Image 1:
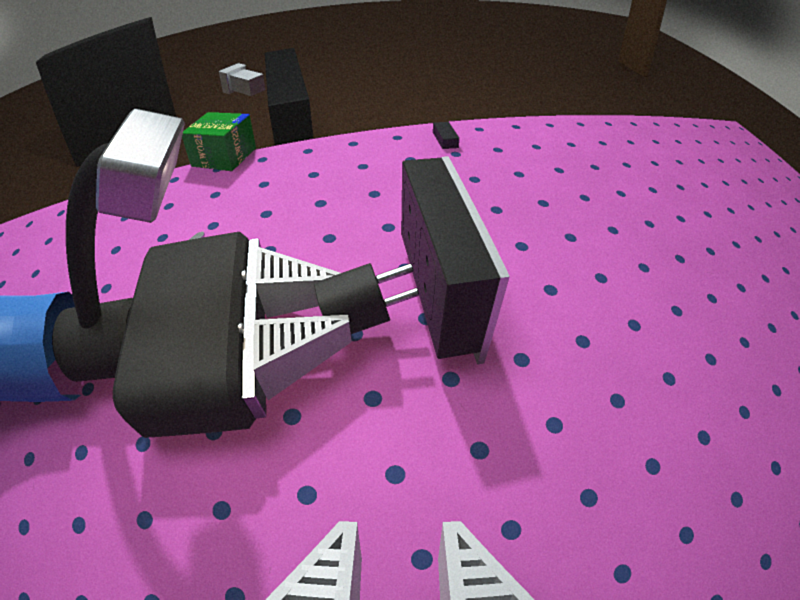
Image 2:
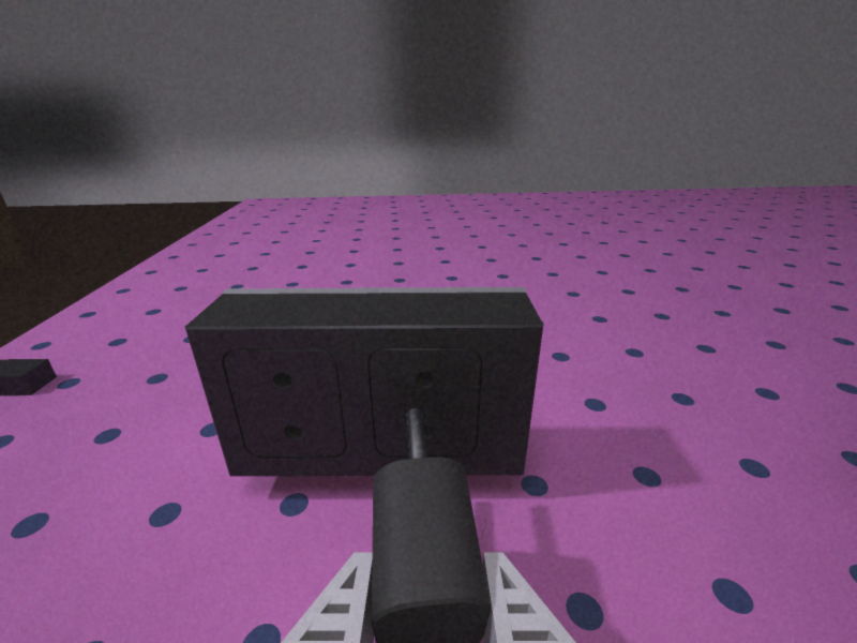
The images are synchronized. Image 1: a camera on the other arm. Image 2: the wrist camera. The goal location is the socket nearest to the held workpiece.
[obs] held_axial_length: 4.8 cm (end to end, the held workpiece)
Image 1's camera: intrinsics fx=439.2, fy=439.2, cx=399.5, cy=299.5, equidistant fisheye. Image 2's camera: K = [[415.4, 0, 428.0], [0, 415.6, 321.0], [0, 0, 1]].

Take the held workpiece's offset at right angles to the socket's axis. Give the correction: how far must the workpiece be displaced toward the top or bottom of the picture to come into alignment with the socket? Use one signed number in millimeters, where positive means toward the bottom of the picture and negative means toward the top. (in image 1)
-2.0 mm
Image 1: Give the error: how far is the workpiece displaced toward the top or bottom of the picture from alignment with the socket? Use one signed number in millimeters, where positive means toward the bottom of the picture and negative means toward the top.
+2.0 mm
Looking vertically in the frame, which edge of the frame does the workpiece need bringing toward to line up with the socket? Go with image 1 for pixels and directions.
The top edge
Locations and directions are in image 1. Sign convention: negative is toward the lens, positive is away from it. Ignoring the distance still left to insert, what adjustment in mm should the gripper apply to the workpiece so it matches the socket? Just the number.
-6.8
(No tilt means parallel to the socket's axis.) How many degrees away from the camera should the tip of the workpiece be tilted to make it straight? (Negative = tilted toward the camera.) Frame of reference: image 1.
4.6°
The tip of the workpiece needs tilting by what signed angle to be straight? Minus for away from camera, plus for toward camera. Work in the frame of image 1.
-4.6°
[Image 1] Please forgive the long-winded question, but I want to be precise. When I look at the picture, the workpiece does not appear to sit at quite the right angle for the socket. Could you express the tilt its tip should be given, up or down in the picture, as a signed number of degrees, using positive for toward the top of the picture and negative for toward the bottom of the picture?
-11.6°
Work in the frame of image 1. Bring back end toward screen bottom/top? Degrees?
Toward screen top, 11.6°
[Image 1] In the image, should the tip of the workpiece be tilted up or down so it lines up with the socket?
down
